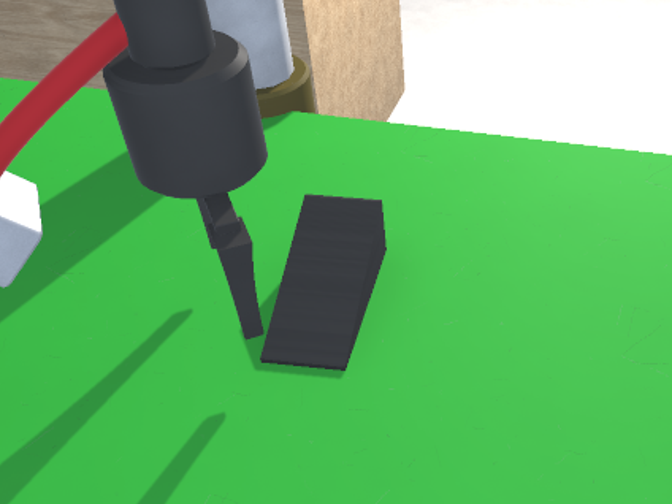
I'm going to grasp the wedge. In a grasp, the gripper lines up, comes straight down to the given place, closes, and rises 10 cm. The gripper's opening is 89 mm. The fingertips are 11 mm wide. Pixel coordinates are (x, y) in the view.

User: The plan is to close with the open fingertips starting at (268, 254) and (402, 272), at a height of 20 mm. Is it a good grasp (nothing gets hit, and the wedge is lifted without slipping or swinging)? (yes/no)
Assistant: yes
